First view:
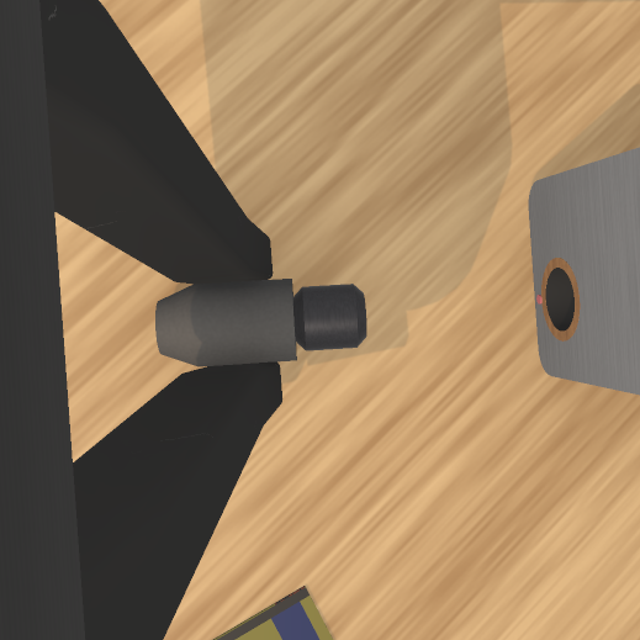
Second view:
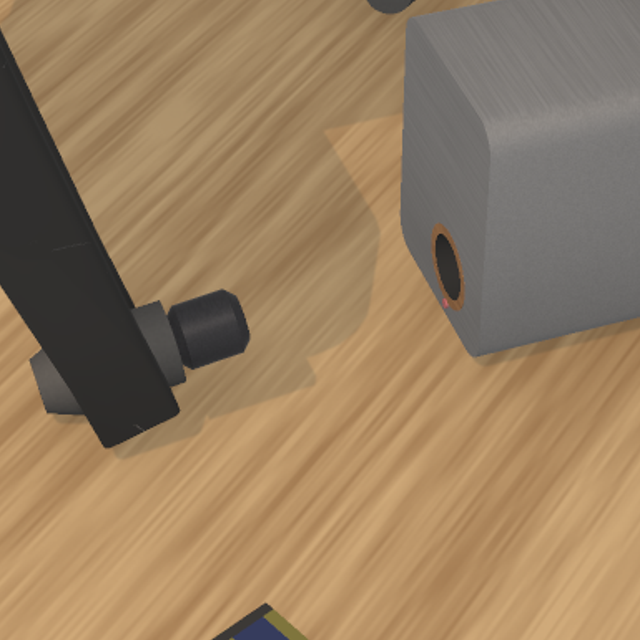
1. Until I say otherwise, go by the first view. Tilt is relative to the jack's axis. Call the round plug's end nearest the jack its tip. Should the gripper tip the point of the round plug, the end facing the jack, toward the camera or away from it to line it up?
Away from it
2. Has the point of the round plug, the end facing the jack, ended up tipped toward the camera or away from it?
Toward the camera
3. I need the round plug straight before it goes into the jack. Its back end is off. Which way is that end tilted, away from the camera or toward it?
Away from the camera.
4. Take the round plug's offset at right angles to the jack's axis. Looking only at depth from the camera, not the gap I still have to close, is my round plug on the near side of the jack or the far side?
It's on the far side.
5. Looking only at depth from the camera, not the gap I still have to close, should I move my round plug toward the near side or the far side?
Toward the near side.
